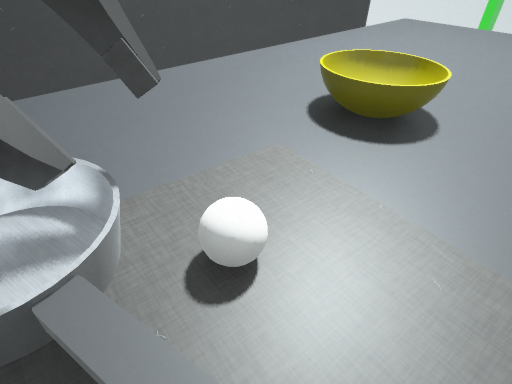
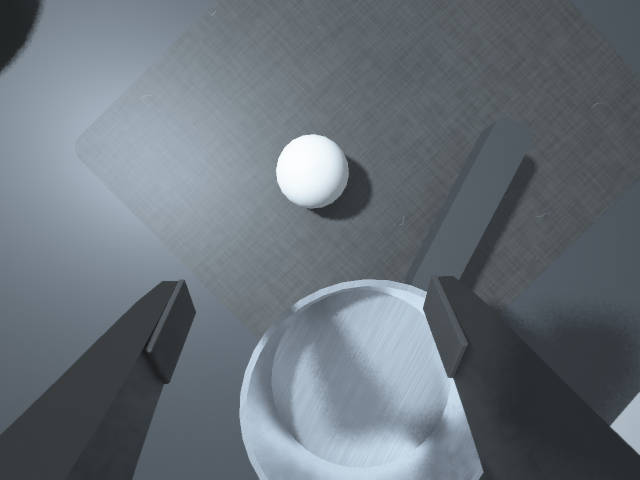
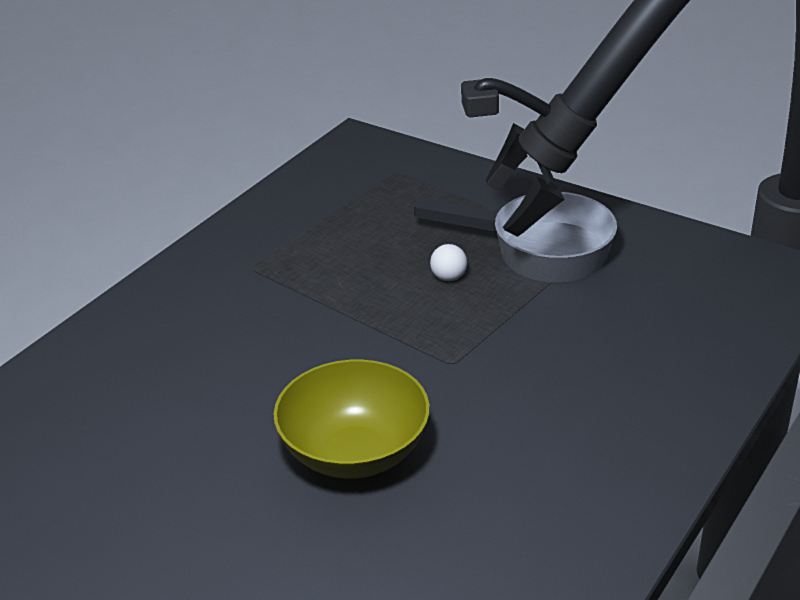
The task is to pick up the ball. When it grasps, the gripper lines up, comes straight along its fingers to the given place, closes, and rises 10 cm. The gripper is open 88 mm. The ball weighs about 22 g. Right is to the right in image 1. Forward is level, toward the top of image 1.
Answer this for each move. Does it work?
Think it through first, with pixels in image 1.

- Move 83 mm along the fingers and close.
Open fingertips: (200, 292) and (229, 188)
Their height above the table: 18 mm
Way in: clear.
The fingers overlap it by 17 mm from their tips.
Width at the pads: 39 mm
Once gripped, the pads press on it about 15° from head-on.
Weight: about 22 g
Center of mass: (233, 231)
The pads can hold that.
Answer: Yes.
